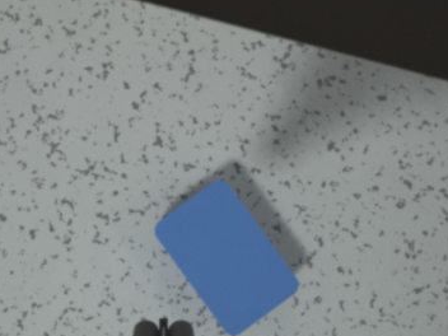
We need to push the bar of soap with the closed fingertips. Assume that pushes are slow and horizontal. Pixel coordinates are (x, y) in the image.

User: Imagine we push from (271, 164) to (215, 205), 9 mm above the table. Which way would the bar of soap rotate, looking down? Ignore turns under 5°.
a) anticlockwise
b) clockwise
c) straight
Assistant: a
